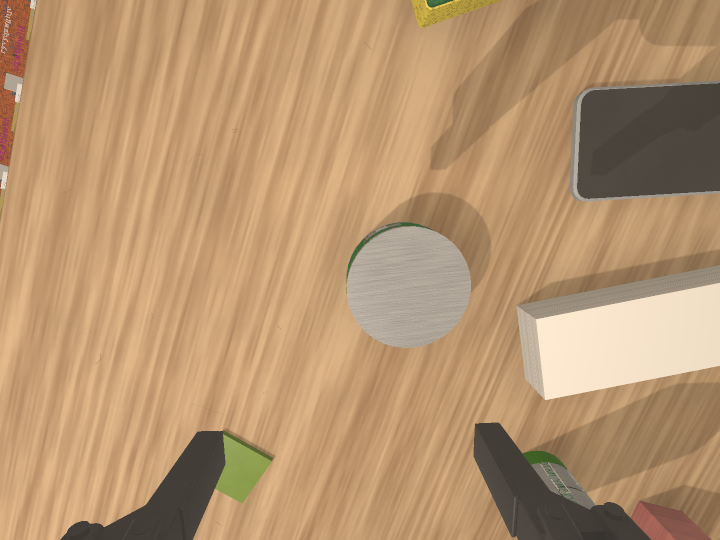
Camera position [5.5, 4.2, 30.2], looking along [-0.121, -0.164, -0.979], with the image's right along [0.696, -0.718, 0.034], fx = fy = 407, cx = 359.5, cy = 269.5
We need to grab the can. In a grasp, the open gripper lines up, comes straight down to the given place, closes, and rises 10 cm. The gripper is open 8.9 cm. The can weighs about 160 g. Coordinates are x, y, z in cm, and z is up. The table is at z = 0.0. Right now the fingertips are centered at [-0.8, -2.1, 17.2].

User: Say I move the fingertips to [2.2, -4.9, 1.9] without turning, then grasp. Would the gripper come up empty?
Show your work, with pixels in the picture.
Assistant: Open fingertips: [343, 309] and [465, 307]
Their height above the table: 1.9 cm
Way in: clear.
The fingers overlap it by 1.6 cm from their tips.
Width at the pads: 8.0 cm
Once gripped, the pads press on it about 20° from head-on.
Weight: about 160 g
Center of mass: [405, 283], 1.9 cm horizontally from the middle of where it's gripped
The pads can hold that.
Answer: No.
